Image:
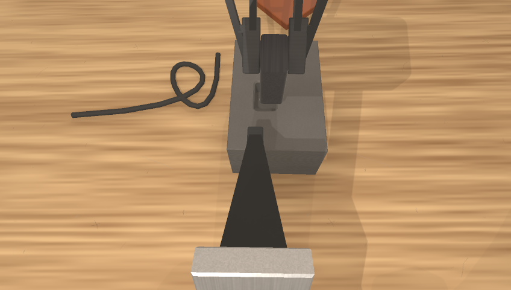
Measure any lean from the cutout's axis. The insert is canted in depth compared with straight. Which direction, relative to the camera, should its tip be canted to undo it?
Toward the camera
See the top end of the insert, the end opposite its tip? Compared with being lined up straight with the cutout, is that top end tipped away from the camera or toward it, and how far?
Toward the camera, 7 degrees.
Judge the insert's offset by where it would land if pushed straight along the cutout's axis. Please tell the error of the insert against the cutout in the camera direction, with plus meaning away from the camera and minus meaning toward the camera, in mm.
-3 mm
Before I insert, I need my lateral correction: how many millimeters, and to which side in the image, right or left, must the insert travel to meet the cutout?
3 mm, left
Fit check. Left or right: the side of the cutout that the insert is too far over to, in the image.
Right
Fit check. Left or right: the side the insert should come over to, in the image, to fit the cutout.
Left
